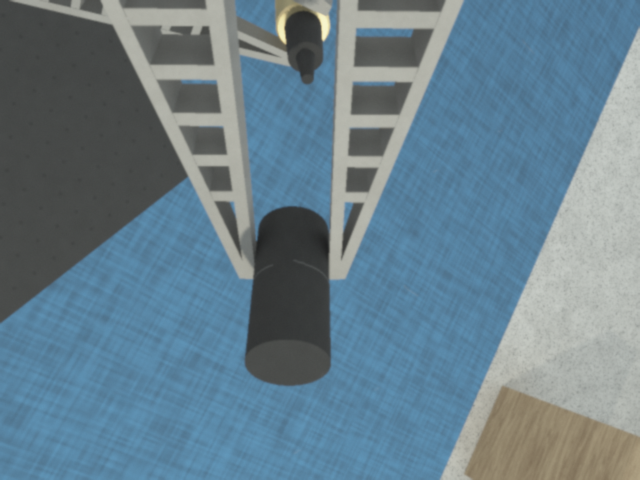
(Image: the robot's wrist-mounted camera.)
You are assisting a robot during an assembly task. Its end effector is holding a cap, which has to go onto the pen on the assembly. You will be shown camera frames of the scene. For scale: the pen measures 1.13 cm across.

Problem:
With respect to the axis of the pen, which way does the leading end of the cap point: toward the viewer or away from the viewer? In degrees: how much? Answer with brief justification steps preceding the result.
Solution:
If it were straight, the cap would be seen about 52° from end-on
It's seen about 45° from end-on
Its back end leans 52 - 45 = 7° toward the viewer, so its leading end points away from the viewer
Answer: Away, 7°
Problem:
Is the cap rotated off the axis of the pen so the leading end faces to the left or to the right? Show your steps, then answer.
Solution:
Leading end at (293, 230)
30 mm back along its center line: (288, 348)
If it were straight, that would be at (300, 358)
The difference has a component of 10.2 px to the left
At about 5.45 px/mm, that's 10.2 / 5.45 = 1.9 mm
Its back end leans asin(1.9 / 30) = 4° that way, so its leading end points to the right
Answer: Right
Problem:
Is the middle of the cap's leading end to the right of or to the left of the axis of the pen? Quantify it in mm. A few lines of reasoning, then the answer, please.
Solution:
Leading end at (293, 230), pen at (307, 79)
Gap along the axis ≈ 51.7 mm
Pushed straight on, it lands at (285, 80)
Its miss has a component of 22.0 px to the left
Scale that way ≈ 3.68 px/mm
Offset = 22.0 / 3.68 = 6.0 mm
Answer: Left, 6.0 mm
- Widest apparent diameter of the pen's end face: 12 px
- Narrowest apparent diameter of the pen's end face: 10 px
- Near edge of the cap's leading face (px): (291, 205)
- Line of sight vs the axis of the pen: 38°
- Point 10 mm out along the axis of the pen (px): (309, 103)
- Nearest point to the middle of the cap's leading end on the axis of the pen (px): (320, 229)
